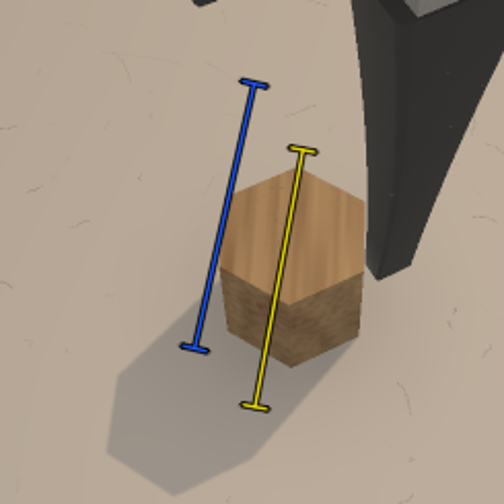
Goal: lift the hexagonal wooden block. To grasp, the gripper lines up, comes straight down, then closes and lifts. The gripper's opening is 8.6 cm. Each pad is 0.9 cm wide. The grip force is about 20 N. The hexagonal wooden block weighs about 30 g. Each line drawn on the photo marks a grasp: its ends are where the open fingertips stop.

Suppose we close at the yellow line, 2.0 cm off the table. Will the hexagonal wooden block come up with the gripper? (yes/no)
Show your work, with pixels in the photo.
Open fingertips: (255, 406) and (302, 149)
Way in: clear.
The fingers overlap it by 1.8 cm from their tips.
Width at the pads: 4.3 cm
Once gripped, the pads press on it about 10° from head-on.
Weight: about 30 g
Center of mass: (294, 268), 0.4 cm horizontally from the middle of where it's gripped
The pads can hold that.
Answer: yes
